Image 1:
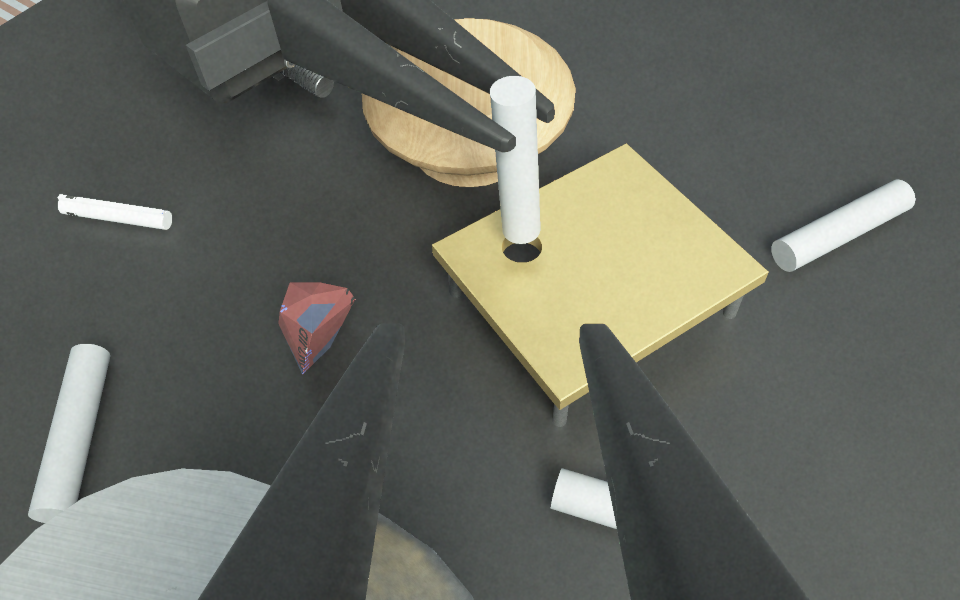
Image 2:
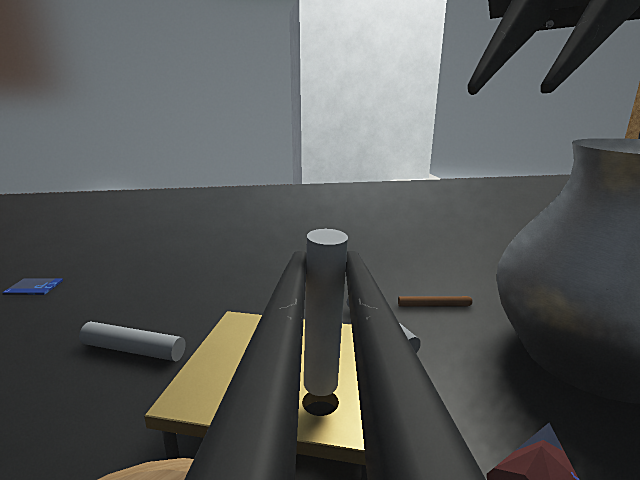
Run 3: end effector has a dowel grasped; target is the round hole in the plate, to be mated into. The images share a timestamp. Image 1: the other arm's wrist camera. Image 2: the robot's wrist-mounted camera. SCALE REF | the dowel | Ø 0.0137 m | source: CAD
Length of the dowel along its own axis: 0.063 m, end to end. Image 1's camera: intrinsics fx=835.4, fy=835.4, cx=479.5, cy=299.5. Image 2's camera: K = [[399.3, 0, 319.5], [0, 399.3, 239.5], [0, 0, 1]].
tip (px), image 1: (521, 229)
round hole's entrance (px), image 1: (521, 246)
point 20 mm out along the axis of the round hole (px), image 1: (522, 210)
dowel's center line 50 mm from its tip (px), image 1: (514, 123)
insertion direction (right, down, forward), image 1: [0.03, 0.58, 0.81]
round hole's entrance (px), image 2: (320, 402)
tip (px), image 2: (320, 383)
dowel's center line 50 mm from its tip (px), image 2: (325, 271)
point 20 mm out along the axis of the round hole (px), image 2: (320, 361)
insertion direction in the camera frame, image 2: [0.00, 0.94, 0.35]
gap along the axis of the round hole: 10 mm
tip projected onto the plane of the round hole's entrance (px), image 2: (320, 402)
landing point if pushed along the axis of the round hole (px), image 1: (521, 246)

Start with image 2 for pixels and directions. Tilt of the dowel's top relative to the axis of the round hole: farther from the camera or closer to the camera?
closer

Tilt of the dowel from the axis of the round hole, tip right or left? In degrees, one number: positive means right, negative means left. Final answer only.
-1.9

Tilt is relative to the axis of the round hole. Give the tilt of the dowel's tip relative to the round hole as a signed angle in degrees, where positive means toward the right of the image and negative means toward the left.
-1.9°

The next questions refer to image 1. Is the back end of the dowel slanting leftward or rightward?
It slants leftward.

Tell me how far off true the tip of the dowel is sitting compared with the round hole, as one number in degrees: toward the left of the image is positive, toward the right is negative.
-3.2°
